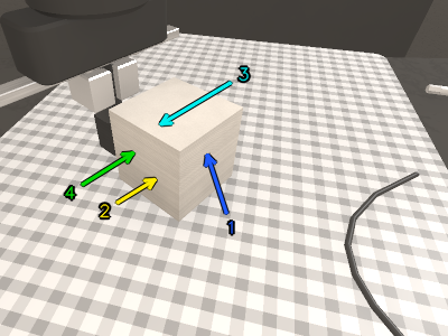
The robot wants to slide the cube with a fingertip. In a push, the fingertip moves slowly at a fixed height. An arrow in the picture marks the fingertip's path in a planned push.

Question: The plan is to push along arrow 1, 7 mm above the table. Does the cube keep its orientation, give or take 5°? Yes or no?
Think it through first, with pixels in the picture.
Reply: The push goes from (226, 212) to (207, 155).
In the picture, it goes mostly up.
The center of mass is at (176, 145). Projected to the push's height, it's at (176, 169).
The push's line passes right of the center of mass.
Pushing up, right of the center of mass, turns it counterclockwise.
Answer: No
